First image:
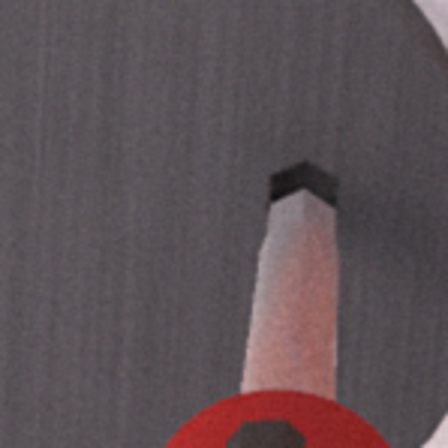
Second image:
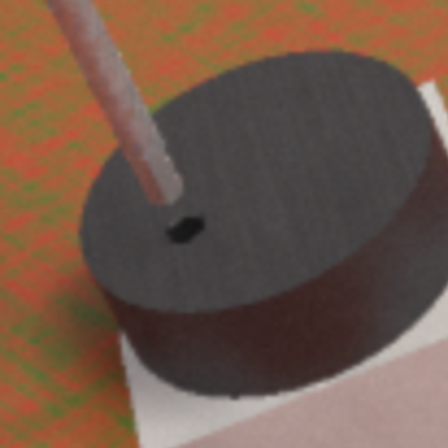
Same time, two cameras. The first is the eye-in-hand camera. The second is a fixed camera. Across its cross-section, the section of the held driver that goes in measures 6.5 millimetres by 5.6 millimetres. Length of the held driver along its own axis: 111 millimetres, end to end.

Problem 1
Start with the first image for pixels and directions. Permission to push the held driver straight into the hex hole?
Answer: Yes. It's lined up and straight, so push it straight in.
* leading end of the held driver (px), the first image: (302, 223)
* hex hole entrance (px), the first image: (303, 198)
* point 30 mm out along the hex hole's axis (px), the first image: (296, 305)
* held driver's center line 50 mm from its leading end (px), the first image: (284, 442)
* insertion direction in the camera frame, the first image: [0.09, -0.27, 0.96]
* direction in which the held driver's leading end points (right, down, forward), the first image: [0.09, -0.27, 0.96]
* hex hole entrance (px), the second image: (184, 228)
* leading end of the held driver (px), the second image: (167, 194)
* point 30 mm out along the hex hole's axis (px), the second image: (114, 92)
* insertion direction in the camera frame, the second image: [0.39, 0.80, 0.46]
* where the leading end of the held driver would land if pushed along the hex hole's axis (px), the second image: (184, 228)
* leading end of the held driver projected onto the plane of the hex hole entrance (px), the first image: (303, 199)
